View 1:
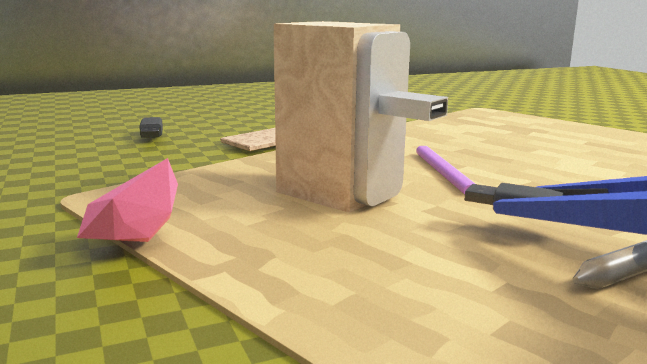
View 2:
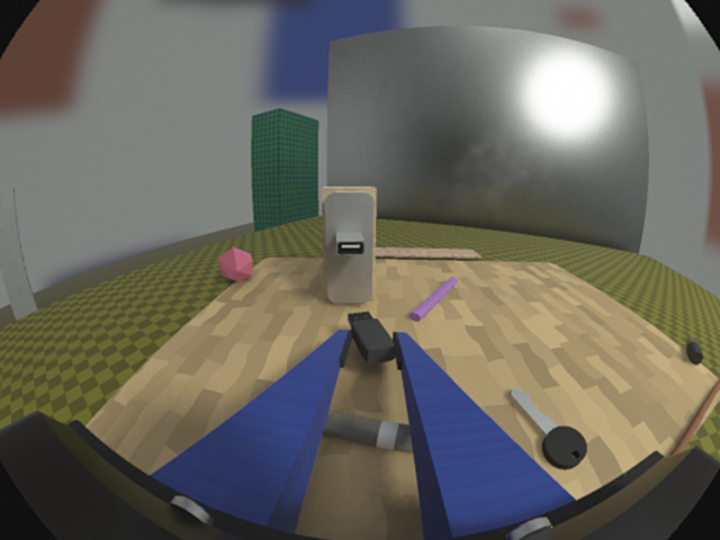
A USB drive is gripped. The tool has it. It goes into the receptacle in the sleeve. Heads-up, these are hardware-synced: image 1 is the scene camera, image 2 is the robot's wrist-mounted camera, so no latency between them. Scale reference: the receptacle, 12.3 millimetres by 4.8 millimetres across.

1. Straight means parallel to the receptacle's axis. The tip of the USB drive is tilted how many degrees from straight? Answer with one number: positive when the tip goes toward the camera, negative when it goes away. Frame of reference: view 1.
+11°
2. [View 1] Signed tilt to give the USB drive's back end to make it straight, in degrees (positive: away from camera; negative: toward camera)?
-11°
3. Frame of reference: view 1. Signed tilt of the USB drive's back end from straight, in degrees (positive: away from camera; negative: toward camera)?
+11°
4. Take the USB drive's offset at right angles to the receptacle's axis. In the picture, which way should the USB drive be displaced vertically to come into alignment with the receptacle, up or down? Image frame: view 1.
Up
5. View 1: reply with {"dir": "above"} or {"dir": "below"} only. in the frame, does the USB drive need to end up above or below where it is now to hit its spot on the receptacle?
{"dir": "above"}
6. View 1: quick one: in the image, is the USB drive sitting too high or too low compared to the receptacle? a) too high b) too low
b
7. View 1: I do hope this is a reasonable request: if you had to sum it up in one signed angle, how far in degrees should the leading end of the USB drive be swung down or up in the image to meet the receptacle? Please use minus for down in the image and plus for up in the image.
+3°
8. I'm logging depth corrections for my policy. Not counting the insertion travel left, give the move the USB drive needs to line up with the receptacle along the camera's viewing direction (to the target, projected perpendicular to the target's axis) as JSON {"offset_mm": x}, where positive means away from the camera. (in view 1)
{"offset_mm": -12.1}
